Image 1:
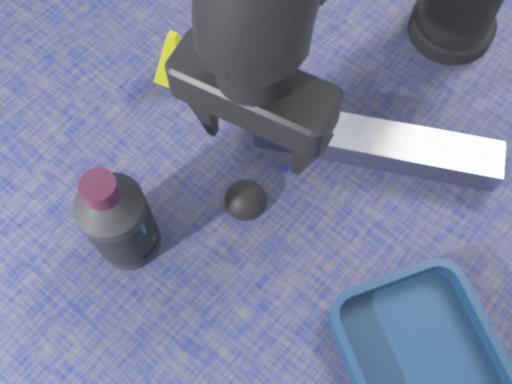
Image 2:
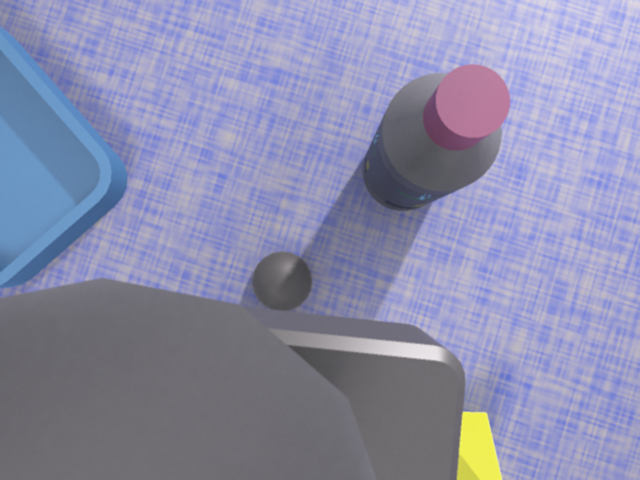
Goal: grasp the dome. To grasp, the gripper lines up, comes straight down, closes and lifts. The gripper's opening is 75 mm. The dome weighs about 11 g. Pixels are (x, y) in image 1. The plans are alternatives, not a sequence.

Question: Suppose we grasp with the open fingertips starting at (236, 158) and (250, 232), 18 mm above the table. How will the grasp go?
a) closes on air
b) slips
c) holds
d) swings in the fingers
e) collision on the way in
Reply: b

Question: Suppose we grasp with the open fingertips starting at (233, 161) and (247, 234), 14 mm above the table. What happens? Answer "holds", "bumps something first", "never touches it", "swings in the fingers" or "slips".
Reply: slips
